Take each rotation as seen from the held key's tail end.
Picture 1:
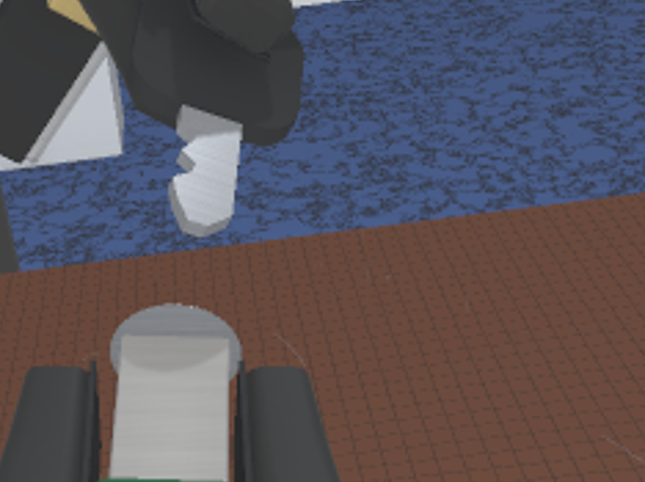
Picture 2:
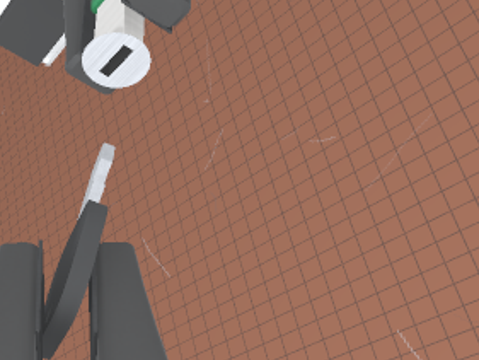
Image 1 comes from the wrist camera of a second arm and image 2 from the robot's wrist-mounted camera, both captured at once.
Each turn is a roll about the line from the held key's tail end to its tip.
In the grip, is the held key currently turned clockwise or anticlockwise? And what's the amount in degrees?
Clockwise, 16°
